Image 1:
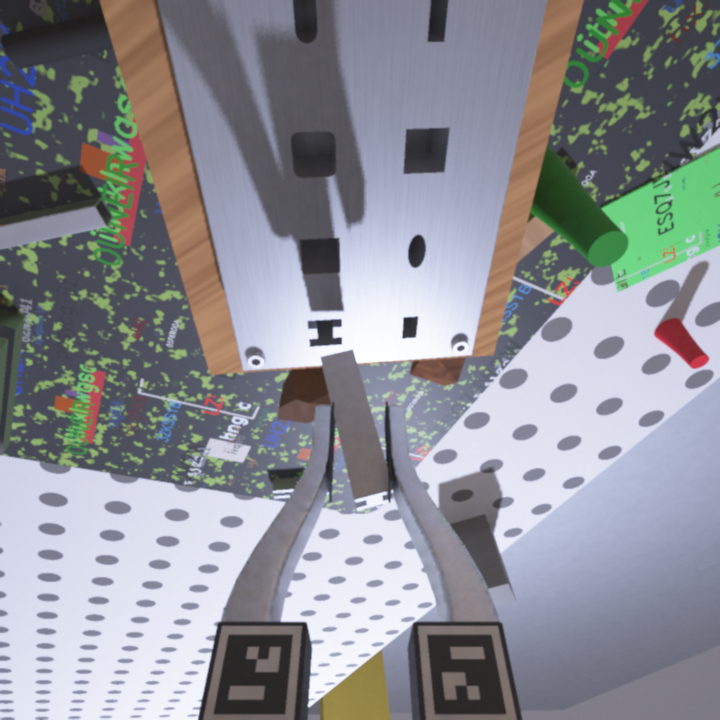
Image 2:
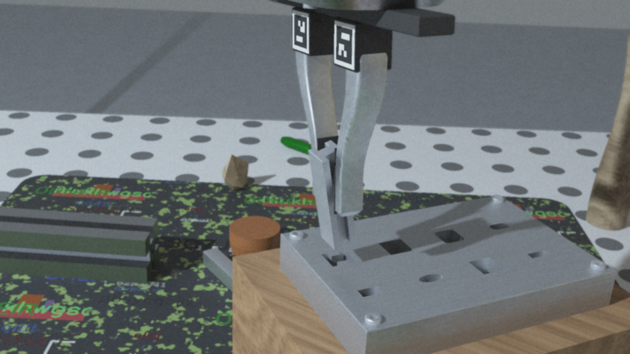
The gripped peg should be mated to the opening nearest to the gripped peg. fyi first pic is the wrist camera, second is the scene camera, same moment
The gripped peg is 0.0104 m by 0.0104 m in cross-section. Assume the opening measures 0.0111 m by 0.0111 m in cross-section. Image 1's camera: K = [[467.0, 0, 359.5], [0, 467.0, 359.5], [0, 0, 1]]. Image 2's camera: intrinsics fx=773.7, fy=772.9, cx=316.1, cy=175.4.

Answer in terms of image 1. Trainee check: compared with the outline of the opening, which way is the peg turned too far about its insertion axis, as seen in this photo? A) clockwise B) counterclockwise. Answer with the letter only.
B
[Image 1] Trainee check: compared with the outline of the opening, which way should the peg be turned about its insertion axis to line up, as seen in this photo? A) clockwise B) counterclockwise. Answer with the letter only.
A
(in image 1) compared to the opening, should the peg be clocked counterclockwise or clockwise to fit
clockwise
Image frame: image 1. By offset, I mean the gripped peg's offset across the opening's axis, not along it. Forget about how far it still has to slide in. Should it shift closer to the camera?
Yes
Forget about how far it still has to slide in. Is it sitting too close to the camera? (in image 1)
No
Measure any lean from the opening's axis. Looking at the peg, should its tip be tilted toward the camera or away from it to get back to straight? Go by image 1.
away
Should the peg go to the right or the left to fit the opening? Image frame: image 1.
It should go to the left.
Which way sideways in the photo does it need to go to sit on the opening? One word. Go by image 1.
left
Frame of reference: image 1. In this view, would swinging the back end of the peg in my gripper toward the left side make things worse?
No
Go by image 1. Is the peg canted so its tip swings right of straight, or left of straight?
Left
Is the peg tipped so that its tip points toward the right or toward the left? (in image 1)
Its tip points toward the left.
